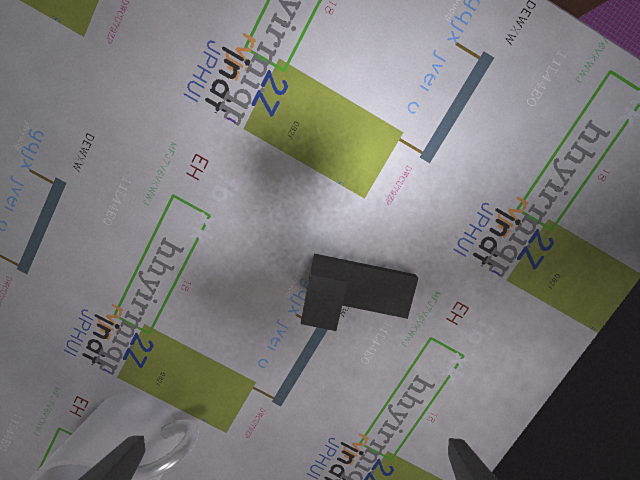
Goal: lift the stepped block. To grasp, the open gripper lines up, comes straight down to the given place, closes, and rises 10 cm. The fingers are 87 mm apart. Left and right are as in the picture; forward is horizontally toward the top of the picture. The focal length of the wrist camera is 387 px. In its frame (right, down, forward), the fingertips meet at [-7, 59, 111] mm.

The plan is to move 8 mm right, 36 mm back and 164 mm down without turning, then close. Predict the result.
The fingers miss it, and close on air.
